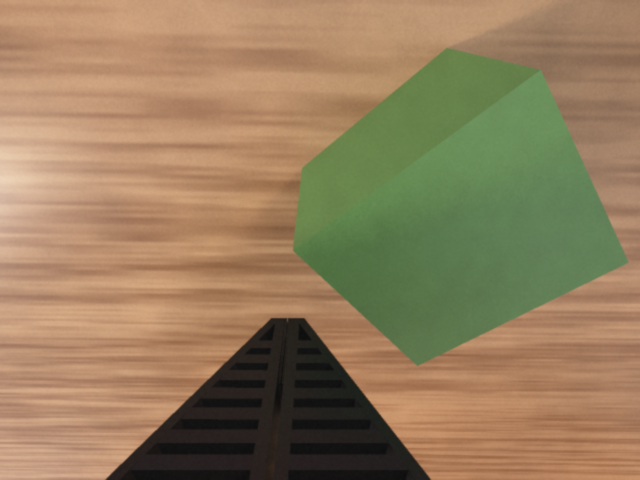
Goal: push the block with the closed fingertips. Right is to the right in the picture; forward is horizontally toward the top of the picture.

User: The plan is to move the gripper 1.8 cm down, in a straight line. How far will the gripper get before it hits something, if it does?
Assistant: All the way
